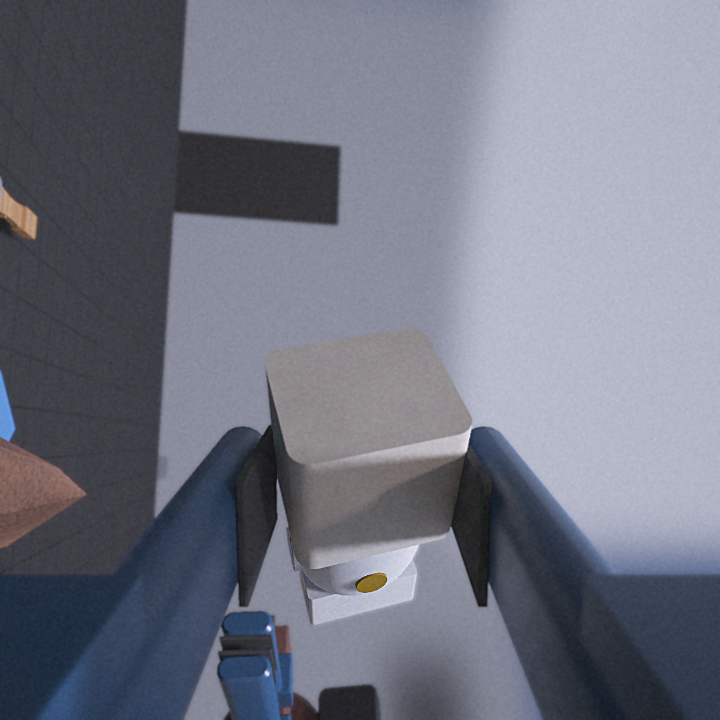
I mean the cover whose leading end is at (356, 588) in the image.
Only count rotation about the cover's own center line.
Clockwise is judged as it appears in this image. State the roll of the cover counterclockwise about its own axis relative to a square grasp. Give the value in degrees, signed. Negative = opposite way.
15.9
